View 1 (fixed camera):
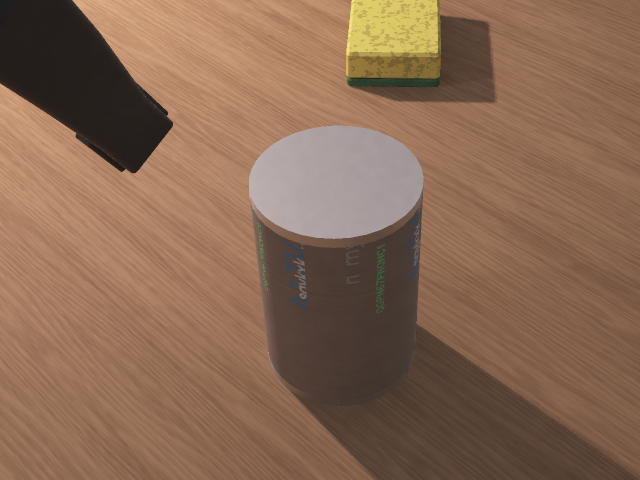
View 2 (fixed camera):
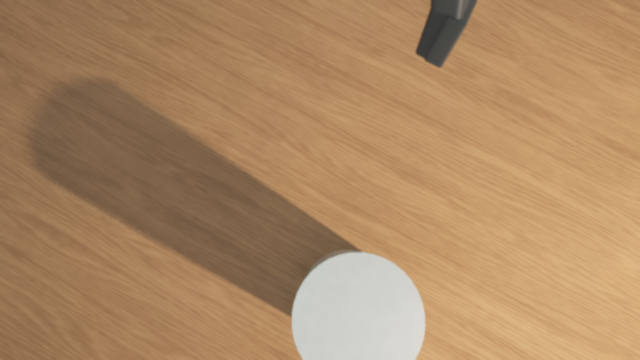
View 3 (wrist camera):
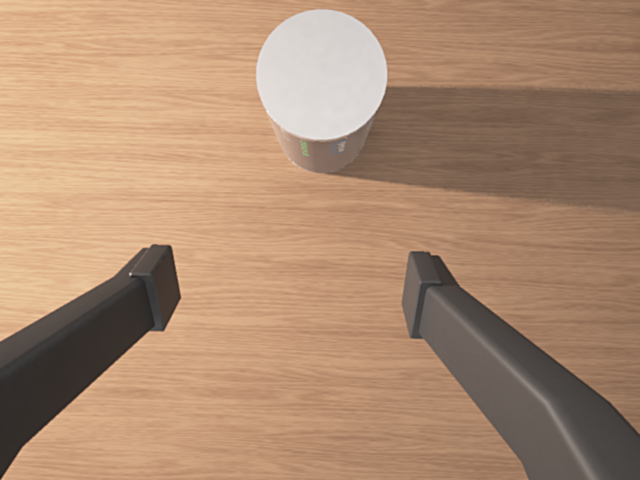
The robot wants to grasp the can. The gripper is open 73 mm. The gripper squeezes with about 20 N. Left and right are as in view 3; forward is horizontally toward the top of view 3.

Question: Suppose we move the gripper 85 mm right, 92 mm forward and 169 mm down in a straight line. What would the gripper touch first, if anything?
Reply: The can
